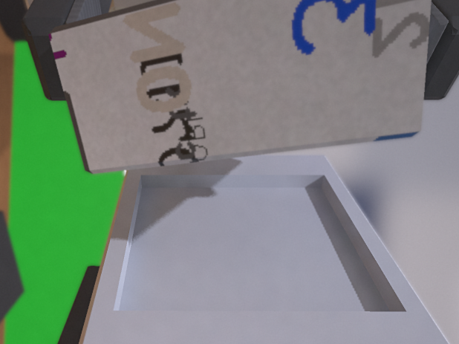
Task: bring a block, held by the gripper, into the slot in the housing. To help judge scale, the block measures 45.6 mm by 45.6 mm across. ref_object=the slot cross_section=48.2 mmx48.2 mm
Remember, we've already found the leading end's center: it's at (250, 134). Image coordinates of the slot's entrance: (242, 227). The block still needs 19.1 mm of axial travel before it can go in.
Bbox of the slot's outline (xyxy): [113, 174, 406, 311]
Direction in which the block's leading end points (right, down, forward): [0.16, 0.91, 0.39]
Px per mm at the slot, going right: 4.7
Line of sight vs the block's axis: 83 degrees
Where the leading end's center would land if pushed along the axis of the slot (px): (241, 219)
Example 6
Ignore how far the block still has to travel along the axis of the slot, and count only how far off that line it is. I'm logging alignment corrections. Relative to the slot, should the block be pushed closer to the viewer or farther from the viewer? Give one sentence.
It should be pushed closer to the viewer.
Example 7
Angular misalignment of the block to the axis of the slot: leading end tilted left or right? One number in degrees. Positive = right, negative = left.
12
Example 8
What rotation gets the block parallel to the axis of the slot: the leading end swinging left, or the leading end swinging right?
Left
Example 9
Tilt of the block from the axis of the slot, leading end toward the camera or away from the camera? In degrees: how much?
Toward, 14 degrees
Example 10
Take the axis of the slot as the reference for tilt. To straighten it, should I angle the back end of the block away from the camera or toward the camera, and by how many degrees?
Toward the camera, 14 degrees
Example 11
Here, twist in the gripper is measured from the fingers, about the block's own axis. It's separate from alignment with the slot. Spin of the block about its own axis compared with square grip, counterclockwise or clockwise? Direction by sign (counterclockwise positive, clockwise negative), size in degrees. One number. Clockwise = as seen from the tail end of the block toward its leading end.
-16
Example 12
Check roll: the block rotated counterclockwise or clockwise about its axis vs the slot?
Clockwise
